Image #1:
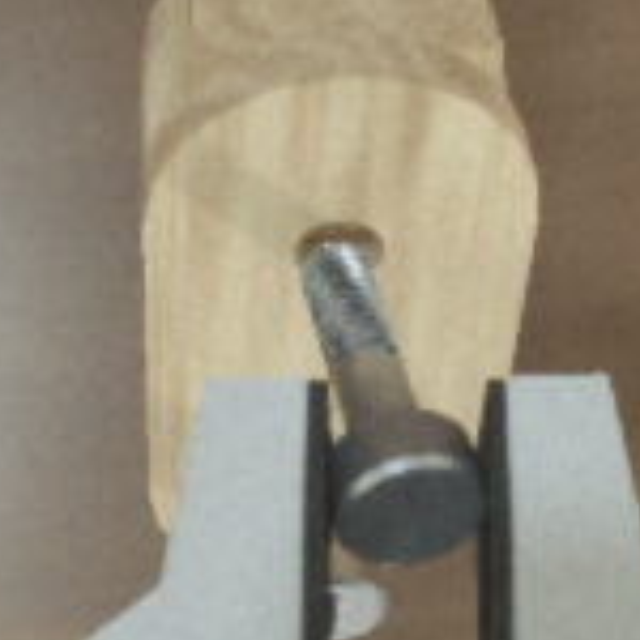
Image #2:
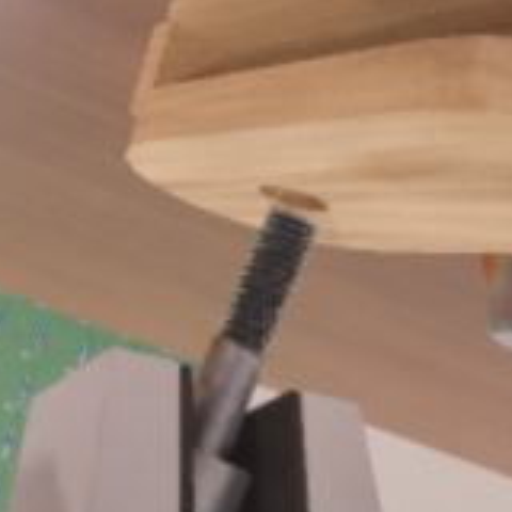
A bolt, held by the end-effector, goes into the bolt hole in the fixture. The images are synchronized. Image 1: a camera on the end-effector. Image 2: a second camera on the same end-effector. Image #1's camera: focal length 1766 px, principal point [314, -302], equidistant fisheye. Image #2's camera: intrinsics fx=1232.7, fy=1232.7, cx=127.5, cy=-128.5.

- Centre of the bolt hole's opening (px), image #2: [294, 198]
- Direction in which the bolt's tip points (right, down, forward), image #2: [0.43, -0.84, 0.34]
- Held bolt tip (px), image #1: [333, 268]
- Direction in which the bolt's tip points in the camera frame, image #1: [-0.18, -0.33, 0.93]
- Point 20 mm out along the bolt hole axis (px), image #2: [238, 439]
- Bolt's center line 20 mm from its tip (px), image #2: [200, 444]
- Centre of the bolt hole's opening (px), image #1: [339, 253]
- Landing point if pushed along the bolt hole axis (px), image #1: [331, 253]
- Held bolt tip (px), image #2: [295, 217]
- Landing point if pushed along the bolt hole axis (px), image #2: [298, 200]

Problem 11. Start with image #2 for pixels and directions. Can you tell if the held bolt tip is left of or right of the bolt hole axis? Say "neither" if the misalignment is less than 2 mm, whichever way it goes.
neither
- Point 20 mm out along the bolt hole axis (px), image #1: [367, 477]
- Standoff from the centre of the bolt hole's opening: 1.5 mm

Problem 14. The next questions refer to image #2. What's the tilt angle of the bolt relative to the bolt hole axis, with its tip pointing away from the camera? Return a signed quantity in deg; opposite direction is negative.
-4

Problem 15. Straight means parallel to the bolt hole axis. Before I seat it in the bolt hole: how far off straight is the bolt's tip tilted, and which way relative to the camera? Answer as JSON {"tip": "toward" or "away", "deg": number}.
{"tip": "toward", "deg": 4}

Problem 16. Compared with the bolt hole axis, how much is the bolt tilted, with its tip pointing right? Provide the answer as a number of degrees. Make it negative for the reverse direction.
10

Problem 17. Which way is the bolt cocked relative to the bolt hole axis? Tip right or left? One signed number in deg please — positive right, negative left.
10

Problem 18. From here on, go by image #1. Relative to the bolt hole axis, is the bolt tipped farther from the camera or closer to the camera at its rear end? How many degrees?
Closer, 8°

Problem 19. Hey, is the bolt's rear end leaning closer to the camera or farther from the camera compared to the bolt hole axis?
Closer
